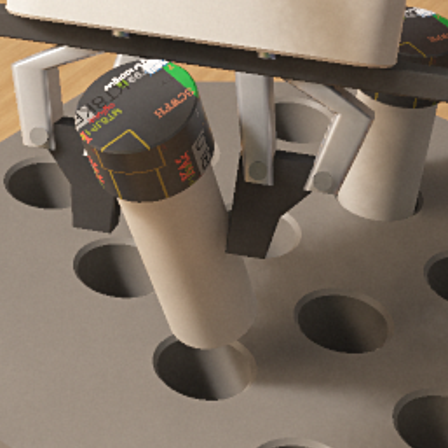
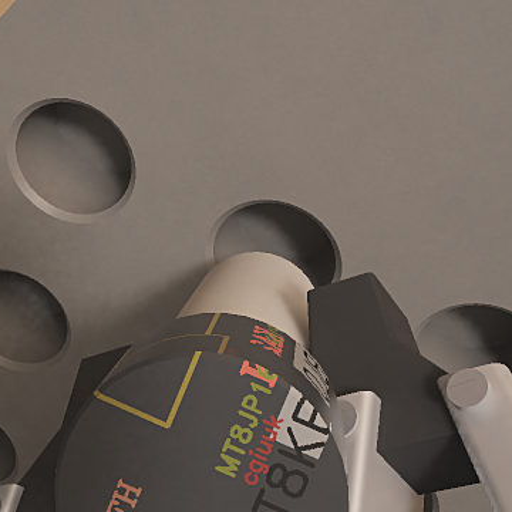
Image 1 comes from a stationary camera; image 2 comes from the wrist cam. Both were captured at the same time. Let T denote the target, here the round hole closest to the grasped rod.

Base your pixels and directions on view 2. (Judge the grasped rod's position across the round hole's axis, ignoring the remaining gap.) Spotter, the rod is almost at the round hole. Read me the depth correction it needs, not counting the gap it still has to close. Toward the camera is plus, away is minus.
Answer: +1 mm
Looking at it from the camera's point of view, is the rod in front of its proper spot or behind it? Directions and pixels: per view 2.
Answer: behind
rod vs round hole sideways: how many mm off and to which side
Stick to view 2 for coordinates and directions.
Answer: 1 mm, right
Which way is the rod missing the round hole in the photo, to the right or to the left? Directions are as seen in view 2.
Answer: It's missing it to the right.
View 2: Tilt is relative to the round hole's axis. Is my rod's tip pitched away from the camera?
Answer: Yes.
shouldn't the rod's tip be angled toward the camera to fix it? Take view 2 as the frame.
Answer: yes
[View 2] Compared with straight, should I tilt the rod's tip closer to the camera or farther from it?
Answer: Closer to the camera.
